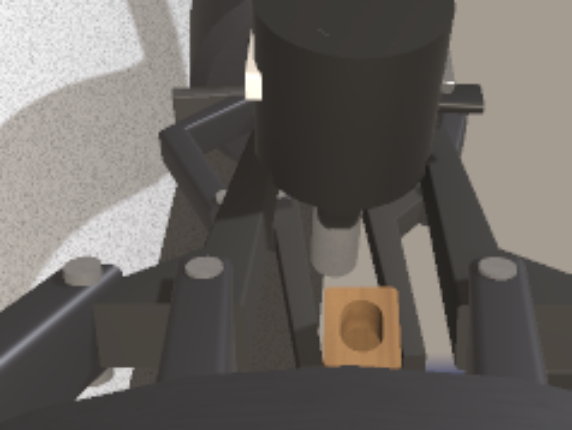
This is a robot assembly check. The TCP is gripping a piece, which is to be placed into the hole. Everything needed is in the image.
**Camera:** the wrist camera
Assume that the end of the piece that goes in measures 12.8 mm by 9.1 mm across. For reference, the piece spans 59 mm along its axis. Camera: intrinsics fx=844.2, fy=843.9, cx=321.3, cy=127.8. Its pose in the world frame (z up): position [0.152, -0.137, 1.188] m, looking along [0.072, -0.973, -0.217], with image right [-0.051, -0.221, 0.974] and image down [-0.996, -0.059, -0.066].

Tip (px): (334, 252)
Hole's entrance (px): (361, 325)
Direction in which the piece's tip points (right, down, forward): [-0.04, 0.76, 0.65]
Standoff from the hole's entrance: 23.3 mm
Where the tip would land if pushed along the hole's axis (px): (333, 320)
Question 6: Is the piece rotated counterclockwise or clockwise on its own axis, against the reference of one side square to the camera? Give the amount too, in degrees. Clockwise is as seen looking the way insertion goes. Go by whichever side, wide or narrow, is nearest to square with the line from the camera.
Counterclockwise, 3°
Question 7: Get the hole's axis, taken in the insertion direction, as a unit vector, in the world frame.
[-0.68, -0.71, -0.20]
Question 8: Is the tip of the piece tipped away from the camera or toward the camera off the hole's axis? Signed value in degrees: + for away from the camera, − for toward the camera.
-3
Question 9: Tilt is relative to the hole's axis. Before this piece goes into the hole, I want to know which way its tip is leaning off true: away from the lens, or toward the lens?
Toward the lens
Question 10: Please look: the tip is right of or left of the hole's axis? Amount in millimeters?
Left, 6.2 mm
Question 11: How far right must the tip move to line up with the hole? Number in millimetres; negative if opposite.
6.2
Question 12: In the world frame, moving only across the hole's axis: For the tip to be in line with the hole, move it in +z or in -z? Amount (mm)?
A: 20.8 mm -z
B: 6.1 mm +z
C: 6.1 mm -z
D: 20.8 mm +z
B
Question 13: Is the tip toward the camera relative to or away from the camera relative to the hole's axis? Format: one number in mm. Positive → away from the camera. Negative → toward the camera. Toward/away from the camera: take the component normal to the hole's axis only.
0.8
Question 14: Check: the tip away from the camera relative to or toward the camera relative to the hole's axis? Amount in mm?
Away, 0.8 mm
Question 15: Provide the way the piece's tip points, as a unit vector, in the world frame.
[-0.70, -0.67, -0.23]
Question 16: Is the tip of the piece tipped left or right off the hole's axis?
Left
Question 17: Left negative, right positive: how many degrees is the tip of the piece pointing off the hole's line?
-2°
